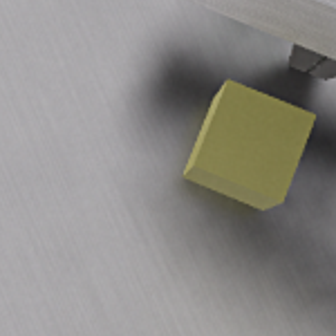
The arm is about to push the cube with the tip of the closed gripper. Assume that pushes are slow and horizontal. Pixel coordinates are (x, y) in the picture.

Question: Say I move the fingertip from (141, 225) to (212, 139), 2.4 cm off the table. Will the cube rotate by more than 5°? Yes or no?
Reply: Yes
